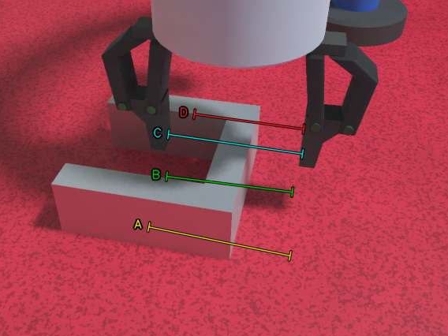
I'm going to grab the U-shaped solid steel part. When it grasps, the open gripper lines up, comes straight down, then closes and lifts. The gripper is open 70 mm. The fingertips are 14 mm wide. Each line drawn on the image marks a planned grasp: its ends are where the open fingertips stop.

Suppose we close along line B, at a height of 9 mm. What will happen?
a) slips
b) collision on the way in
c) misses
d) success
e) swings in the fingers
d
